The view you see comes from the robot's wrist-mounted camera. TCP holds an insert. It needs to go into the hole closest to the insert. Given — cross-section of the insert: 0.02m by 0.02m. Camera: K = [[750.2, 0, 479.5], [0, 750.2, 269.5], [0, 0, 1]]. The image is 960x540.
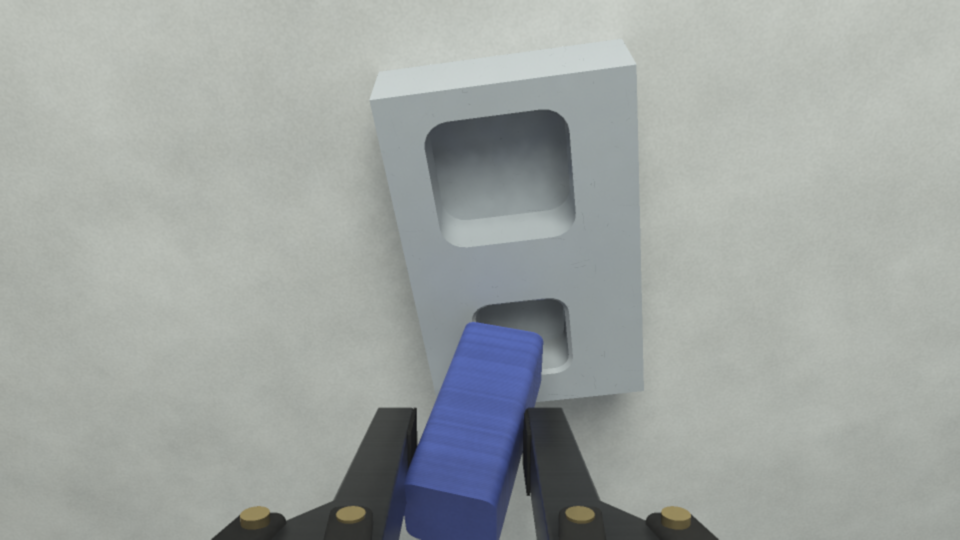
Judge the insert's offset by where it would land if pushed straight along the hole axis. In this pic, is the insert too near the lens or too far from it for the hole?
Too far
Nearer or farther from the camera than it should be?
farther
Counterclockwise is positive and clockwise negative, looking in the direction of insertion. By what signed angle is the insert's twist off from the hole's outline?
-7.8°
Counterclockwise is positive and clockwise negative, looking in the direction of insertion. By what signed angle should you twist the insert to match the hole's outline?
+7.8°
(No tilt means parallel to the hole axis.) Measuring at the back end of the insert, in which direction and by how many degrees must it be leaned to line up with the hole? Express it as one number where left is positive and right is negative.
-15.4°
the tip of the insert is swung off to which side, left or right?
right
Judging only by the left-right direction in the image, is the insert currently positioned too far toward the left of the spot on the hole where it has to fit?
Yes
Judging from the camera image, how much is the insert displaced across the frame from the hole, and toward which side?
5.3 mm toward the left
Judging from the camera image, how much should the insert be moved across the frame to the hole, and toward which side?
5.3 mm toward the right
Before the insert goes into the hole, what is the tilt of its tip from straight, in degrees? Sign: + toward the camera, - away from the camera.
+5.5°
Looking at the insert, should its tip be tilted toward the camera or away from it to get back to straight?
away
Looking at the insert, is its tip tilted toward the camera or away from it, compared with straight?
toward
